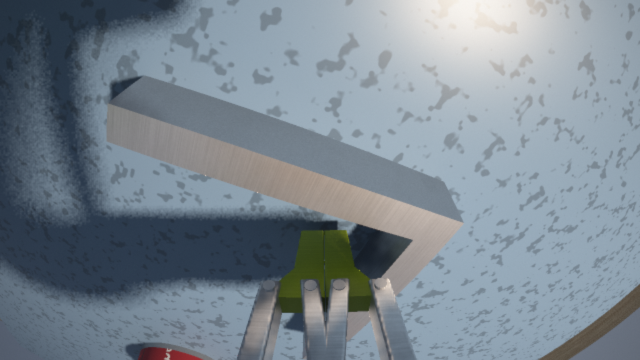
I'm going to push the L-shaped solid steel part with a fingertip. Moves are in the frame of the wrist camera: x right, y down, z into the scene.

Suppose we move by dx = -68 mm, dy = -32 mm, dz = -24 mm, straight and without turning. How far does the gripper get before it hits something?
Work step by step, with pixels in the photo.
Path of the gripper's tip: (324, 239) to (153, 164)
Height above the table: 7 mm to 7 mm
Nothing is in the way.
Answer: All the way

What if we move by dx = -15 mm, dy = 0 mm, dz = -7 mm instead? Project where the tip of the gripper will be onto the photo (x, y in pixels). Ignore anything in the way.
(288, 242)

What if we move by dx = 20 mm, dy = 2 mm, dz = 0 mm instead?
(368, 244)

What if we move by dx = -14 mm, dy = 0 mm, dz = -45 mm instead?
(279, 265)

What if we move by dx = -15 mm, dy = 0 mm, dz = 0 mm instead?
(289, 239)

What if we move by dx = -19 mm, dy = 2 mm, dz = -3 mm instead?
(279, 243)
